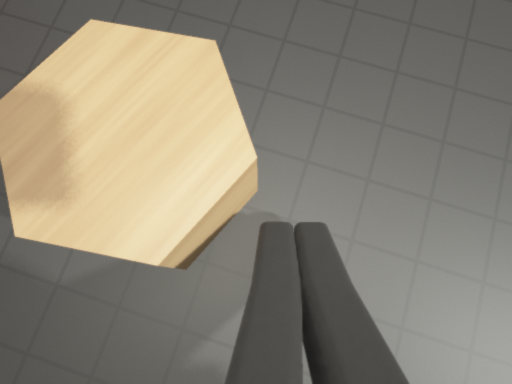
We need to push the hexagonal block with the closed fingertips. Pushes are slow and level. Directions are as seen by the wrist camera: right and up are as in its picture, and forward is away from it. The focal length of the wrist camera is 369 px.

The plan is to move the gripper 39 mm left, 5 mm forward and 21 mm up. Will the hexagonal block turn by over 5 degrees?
No

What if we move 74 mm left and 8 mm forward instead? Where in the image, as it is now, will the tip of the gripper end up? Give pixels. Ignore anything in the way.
[61, 243]

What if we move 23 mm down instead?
[292, 324]

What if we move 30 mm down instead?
[292, 348]

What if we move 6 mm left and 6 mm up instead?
[272, 226]
